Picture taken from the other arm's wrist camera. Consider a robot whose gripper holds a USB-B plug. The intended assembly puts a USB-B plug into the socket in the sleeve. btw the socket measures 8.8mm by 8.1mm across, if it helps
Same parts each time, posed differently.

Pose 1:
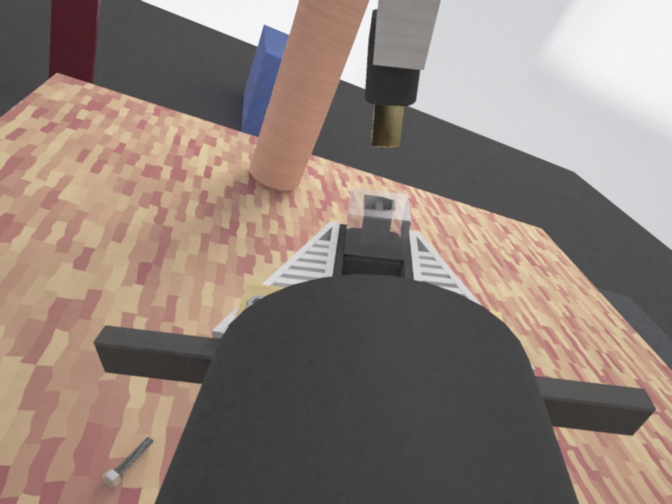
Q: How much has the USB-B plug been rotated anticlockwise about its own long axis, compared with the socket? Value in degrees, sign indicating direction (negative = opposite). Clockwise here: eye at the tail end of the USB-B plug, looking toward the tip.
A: 0
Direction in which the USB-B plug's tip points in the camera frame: [-0.02, 0.78, 0.63]
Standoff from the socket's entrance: 19.0 mm

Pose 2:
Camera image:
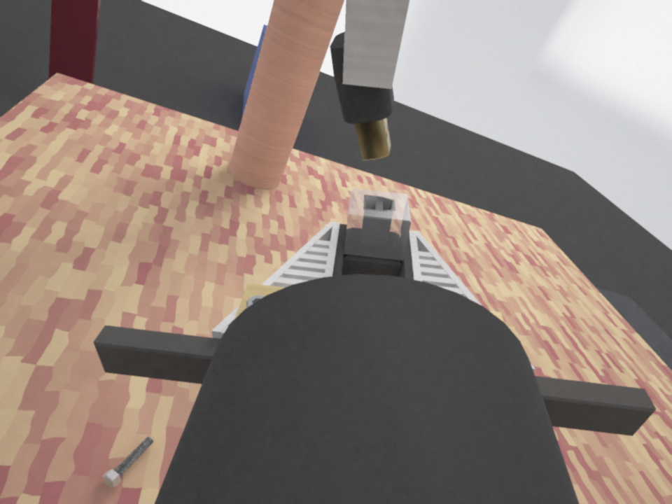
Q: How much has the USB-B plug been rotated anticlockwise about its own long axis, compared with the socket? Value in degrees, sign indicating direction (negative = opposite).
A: -5
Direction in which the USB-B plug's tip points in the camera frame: [0.22, 0.75, 0.63]
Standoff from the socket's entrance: 15.1 mm

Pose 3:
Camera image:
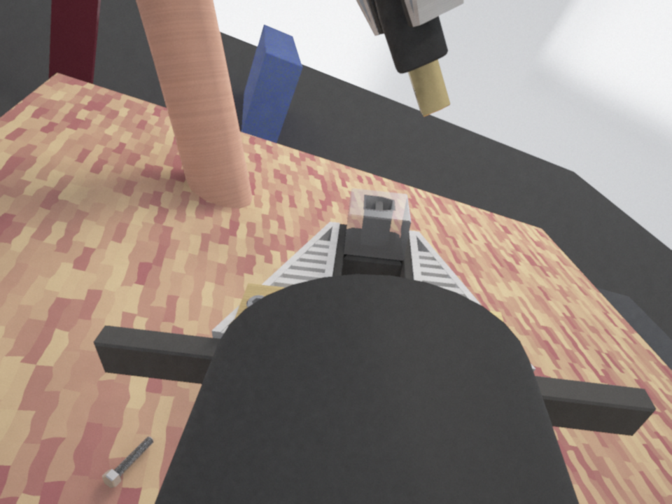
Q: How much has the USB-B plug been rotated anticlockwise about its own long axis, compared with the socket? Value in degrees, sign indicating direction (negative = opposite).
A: 2
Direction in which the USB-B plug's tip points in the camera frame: [0.39, 0.81, 0.44]
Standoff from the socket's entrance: 28.2 mm

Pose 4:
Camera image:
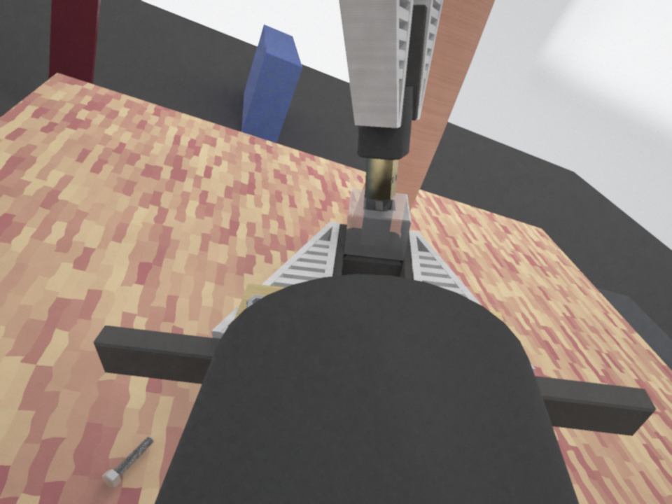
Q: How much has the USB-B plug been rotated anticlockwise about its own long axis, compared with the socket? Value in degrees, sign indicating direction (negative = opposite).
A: -18
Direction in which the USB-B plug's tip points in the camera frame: [-0.02, 0.92, 0.38]
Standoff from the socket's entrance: 2.2 mm

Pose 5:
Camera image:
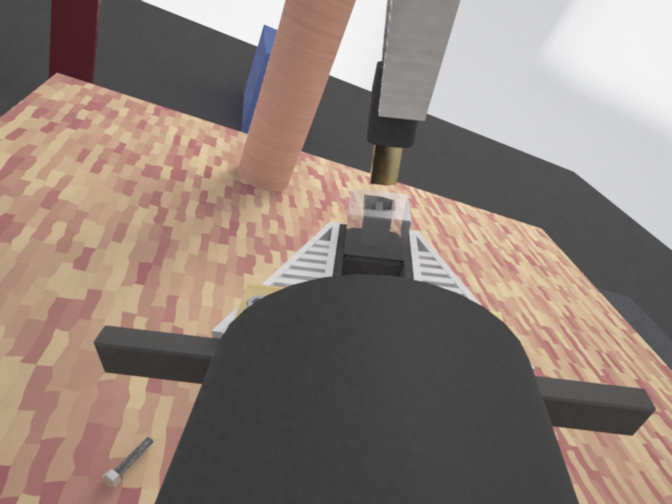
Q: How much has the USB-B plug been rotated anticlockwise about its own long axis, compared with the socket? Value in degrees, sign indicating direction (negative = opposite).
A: 0
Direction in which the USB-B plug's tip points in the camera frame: [-0.08, 0.84, 0.54]
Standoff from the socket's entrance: 7.4 mm

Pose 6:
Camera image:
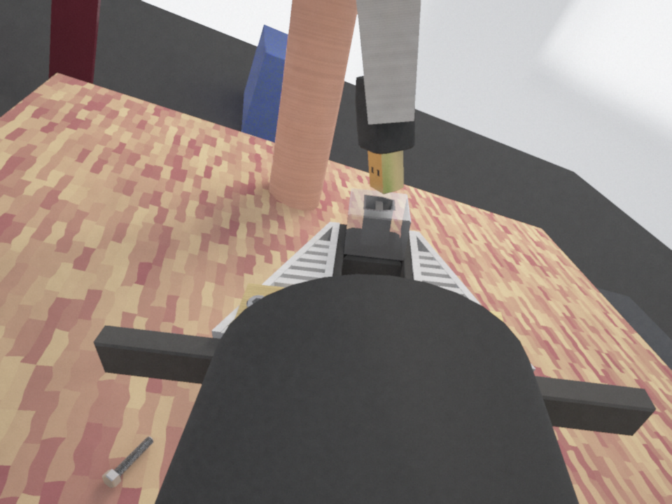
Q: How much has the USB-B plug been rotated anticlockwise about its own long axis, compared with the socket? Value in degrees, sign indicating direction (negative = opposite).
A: 28
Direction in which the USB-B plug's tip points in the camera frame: [0.09, 0.88, 0.46]
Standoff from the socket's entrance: 5.1 mm

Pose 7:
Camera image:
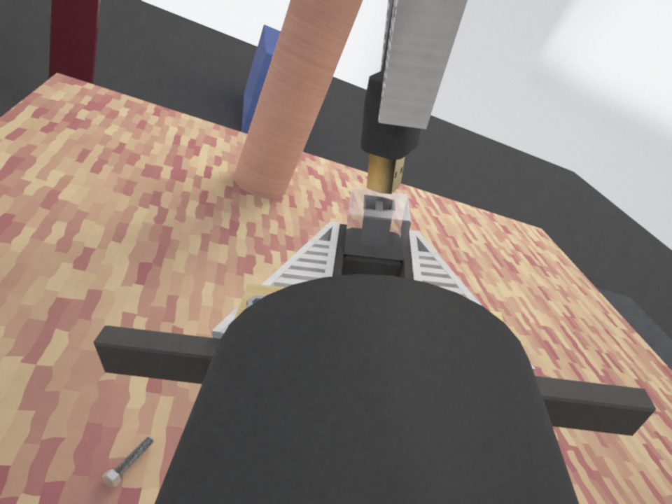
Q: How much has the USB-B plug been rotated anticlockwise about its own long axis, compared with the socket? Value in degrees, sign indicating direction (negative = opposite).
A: -28
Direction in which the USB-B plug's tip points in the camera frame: [-0.05, 0.79, 0.61]
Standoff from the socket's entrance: 5.8 mm

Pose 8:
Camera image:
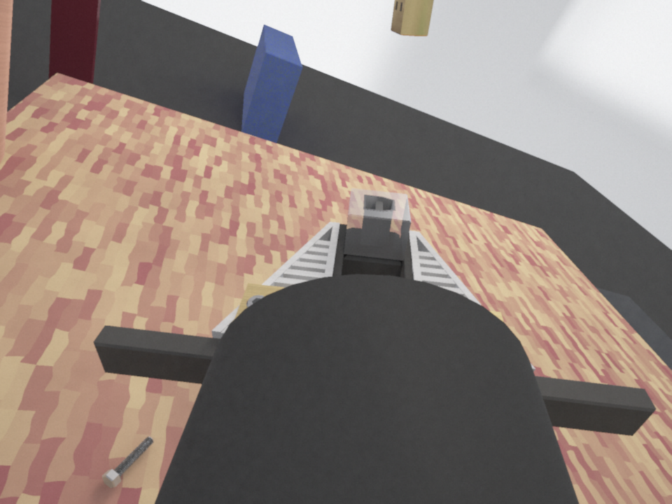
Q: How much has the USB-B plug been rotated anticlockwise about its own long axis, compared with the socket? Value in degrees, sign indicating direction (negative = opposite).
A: 16
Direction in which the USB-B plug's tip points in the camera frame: [-0.08, 0.84, 0.54]
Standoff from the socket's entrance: 44.5 mm
